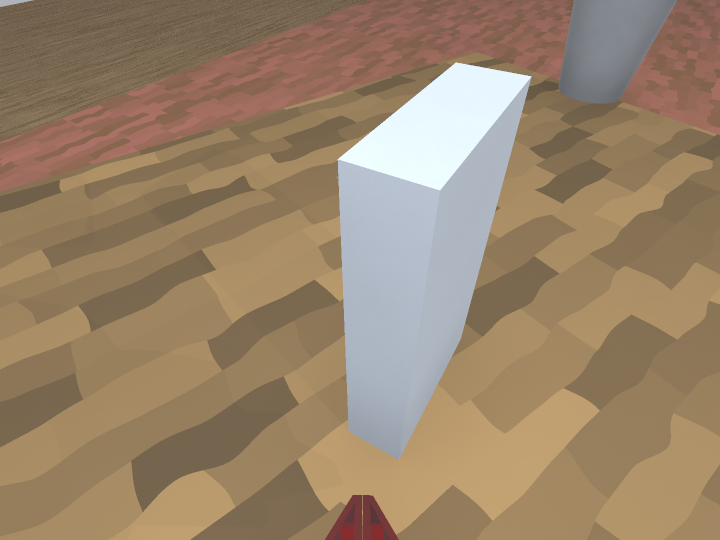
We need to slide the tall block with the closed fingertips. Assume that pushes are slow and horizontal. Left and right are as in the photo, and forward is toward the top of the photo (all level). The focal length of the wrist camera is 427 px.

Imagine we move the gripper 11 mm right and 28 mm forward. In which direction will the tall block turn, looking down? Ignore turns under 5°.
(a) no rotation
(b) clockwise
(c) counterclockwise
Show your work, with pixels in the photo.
The push goes from (362, 503) to (393, 415).
In the photo, it goes mostly up.
The center of mass is at (423, 285). Projected to the push's height, it's at (411, 367).
The push's line passes through the center of mass.
Pushing up, through the center of mass, slides it with almost no turn.
Answer: a

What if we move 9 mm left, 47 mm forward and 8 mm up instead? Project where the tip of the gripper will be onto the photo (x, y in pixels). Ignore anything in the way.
(338, 356)

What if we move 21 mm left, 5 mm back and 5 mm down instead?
(294, 526)
